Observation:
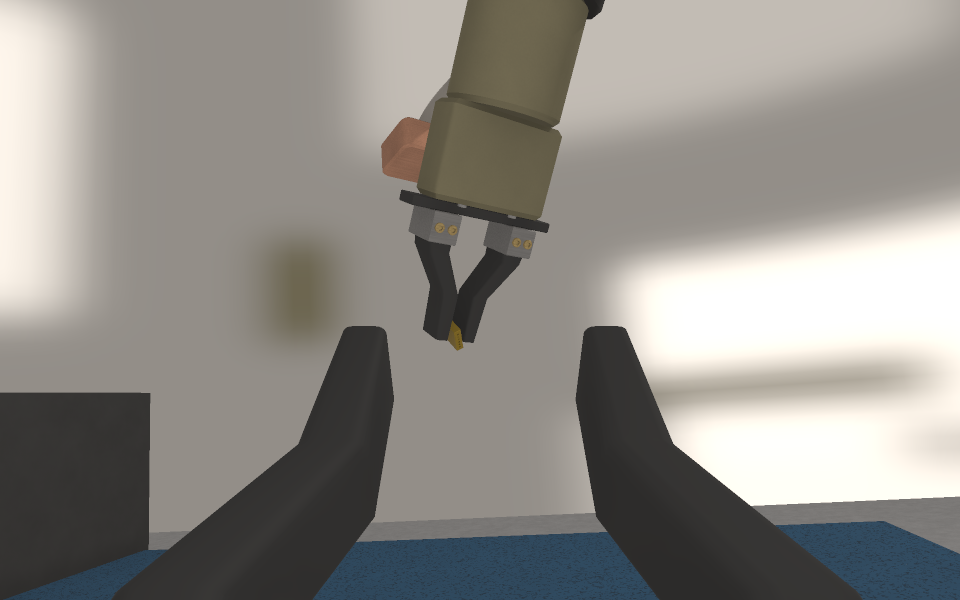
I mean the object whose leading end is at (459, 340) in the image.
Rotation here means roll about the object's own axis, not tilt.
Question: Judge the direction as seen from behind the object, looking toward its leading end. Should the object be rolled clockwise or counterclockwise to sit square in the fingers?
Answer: counterclockwise

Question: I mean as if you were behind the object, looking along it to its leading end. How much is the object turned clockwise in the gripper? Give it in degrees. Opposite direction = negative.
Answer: 31

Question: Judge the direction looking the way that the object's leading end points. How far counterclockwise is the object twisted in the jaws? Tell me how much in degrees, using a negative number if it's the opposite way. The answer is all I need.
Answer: -31
